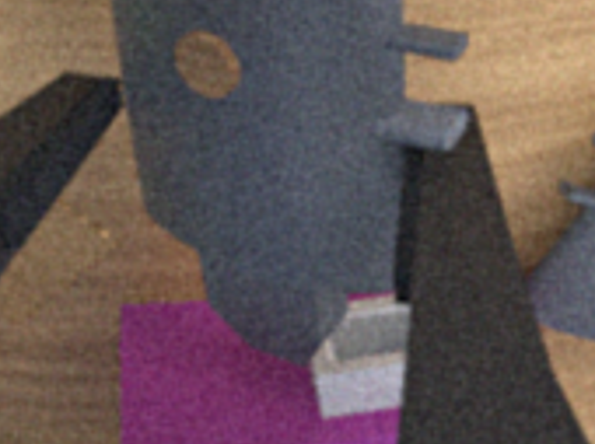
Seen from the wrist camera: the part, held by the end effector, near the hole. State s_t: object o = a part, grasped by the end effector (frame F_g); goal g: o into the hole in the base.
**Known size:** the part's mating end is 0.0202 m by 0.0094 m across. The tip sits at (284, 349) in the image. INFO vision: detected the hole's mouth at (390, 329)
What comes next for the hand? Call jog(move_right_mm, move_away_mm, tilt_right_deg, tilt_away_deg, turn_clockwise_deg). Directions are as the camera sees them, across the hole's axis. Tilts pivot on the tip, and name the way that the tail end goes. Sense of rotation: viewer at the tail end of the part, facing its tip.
jog(17.8, 5.0, 0, 0, -38)
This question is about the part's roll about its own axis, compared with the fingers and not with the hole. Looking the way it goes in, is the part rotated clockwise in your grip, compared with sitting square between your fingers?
Yes
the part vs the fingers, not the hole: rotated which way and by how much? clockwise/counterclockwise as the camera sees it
clockwise, 20°
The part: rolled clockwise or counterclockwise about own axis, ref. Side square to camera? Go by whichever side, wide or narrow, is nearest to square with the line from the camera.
clockwise
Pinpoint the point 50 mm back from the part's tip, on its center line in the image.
(252, 110)
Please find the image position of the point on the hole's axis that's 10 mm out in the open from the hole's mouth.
(387, 290)
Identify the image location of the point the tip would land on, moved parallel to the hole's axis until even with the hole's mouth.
(285, 355)
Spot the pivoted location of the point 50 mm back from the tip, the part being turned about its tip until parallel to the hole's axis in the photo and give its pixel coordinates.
(252, 110)
